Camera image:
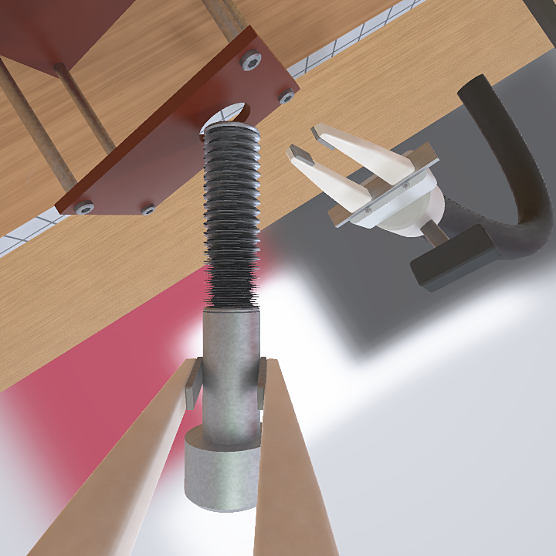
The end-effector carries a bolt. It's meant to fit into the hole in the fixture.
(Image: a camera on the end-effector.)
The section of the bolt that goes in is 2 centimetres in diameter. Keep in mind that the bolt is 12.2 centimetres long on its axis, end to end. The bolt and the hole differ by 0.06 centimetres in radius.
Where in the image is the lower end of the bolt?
(232, 131)

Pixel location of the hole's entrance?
(225, 123)

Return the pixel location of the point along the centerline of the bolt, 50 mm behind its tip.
(231, 276)

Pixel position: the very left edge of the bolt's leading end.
(206, 132)

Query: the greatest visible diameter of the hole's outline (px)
60 px

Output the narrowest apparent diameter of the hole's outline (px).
25 px

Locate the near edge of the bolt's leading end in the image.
(226, 120)

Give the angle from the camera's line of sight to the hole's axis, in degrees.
67 degrees

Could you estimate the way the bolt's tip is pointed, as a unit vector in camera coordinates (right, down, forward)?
[0.00, -1.00, 0.02]

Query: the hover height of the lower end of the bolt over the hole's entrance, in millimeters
5.0 mm

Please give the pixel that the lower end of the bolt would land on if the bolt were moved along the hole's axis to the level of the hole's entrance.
(224, 119)

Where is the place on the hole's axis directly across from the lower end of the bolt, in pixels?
(232, 135)

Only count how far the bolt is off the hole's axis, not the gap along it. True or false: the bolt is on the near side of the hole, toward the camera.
True

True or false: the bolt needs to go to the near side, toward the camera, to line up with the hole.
False

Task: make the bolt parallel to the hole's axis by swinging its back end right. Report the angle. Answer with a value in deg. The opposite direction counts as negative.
32

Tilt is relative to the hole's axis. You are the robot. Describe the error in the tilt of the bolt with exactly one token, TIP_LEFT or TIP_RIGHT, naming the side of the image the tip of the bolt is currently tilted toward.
TIP_RIGHT
